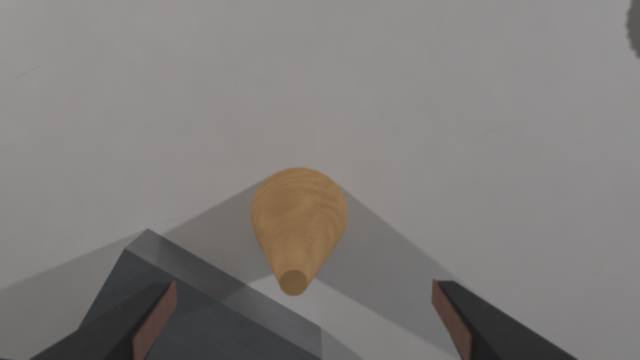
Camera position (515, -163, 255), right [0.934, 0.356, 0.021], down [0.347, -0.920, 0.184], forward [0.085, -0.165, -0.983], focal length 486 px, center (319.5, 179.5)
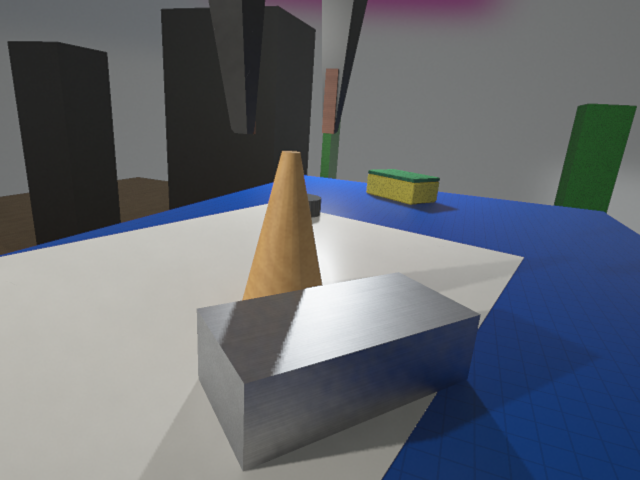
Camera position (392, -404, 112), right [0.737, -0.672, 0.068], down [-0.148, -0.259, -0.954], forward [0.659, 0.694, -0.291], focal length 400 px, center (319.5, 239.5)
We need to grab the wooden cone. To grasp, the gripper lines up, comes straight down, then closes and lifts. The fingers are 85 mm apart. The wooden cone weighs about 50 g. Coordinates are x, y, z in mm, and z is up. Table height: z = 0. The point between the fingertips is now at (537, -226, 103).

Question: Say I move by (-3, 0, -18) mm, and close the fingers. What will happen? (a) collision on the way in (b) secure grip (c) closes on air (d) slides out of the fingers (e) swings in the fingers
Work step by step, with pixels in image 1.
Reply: Open fingertips: (183, 269) and (413, 267)
Their height above the table: 85 mm
Way in: clear.
The fingers overlap it by 8 mm from their tips.
Width at the pads: 13 mm
Once gripped, the pads press on it about 15° from head-on.
Weight: about 50 g
Center of mass: (297, 230), 2 mm horizontally from the middle of where it's gripped
The pads can hold that.
Answer: b
